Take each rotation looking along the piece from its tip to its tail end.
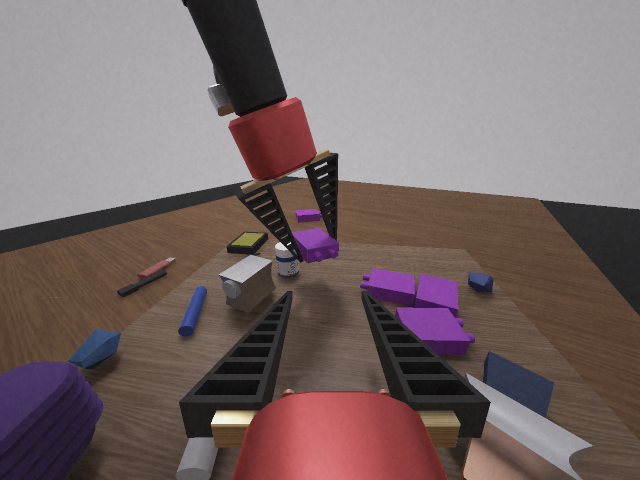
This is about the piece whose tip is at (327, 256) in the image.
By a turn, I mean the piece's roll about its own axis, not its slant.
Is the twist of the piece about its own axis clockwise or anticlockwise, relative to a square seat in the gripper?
Clockwise
